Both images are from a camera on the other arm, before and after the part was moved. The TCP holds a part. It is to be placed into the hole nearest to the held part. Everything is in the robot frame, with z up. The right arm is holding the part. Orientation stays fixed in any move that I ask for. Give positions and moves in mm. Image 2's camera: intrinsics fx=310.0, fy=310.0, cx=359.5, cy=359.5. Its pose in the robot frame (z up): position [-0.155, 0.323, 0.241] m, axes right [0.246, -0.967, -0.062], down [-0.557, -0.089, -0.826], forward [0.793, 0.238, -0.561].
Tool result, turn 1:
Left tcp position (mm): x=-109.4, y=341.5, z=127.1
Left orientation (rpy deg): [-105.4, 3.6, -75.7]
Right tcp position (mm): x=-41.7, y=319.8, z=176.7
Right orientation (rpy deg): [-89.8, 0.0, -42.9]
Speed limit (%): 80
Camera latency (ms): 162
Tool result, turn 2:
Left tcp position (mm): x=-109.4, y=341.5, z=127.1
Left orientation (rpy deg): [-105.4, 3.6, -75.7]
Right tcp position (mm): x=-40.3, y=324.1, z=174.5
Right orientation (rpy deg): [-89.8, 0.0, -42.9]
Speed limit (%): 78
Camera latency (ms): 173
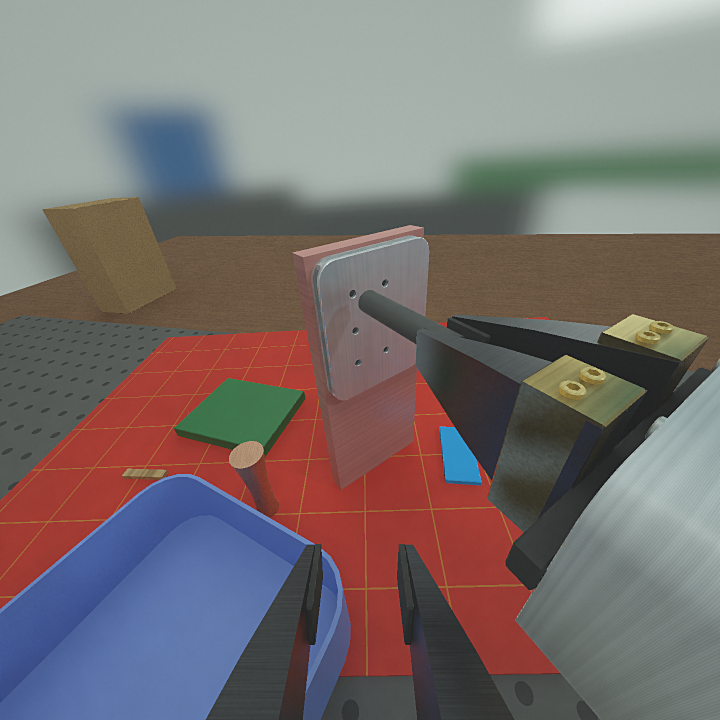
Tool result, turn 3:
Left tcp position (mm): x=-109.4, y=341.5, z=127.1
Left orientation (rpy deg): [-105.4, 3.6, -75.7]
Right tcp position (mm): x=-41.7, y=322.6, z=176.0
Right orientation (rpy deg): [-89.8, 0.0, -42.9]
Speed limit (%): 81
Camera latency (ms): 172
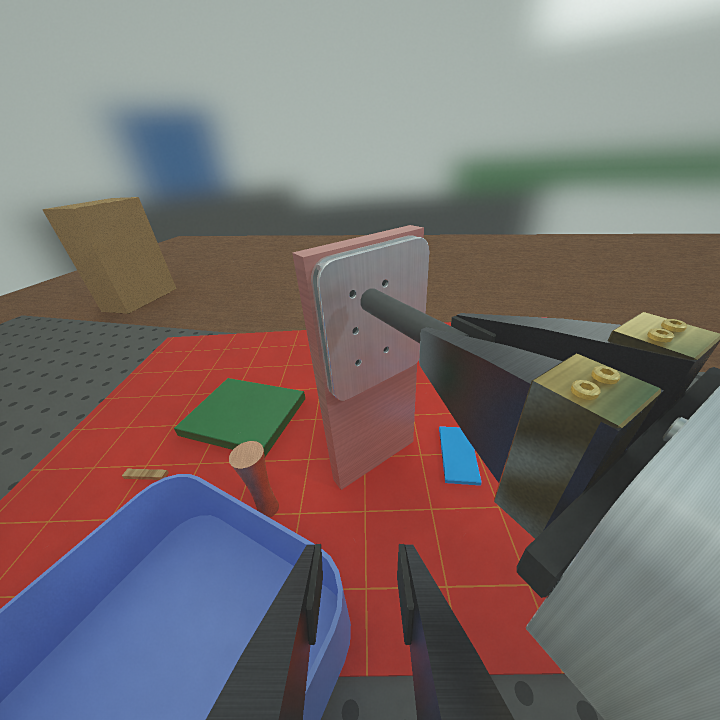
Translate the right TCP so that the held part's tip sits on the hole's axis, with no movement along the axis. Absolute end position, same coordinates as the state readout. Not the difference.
x=-41.7, y=322.6, z=174.1
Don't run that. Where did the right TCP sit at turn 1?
x=-41.7, y=319.8, z=176.7
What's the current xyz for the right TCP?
x=-41.7, y=322.6, z=176.0
